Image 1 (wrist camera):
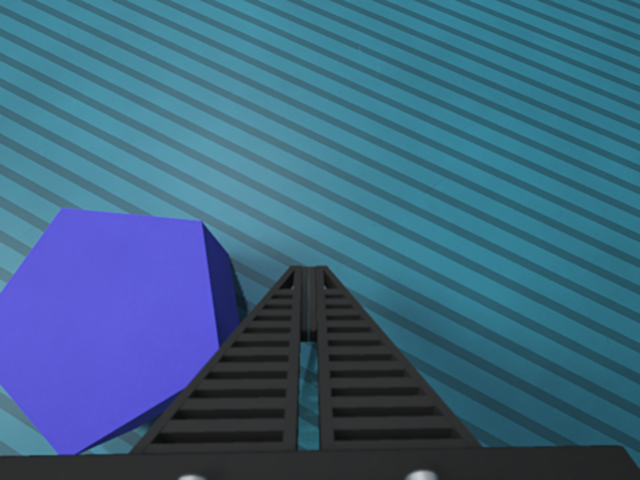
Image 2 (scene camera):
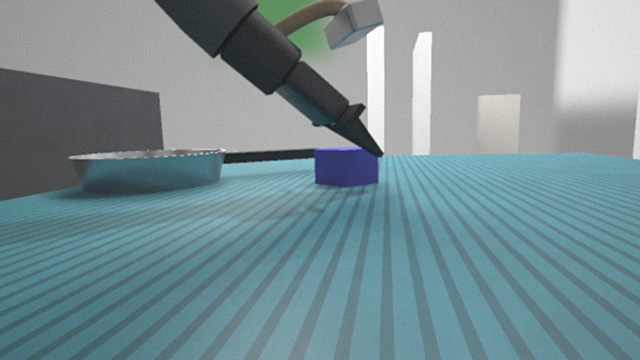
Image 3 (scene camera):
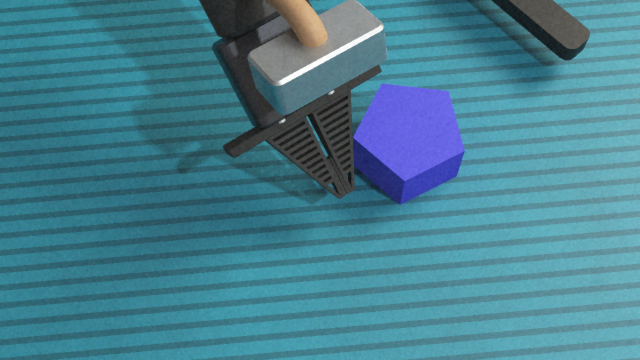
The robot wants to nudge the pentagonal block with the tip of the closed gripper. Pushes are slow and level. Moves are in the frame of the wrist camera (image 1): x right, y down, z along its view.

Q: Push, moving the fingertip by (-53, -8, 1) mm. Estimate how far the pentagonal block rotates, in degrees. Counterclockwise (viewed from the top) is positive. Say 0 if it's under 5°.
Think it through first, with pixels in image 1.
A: The push goes from (308, 271) to (140, 247).
In image 1, it goes mostly left.
The center of mass is at (137, 318). Projected to the push's height, it's at (115, 313).
The push's line passes above the center of mass.
Pushing left, above the center of mass, turns it counterclockwise.
Answer: 22

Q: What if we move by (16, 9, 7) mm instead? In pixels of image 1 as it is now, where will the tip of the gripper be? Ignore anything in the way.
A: (357, 296)

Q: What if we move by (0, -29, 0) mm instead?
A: (308, 179)

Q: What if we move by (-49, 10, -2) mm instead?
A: (150, 303)

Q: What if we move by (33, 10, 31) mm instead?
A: (394, 290)
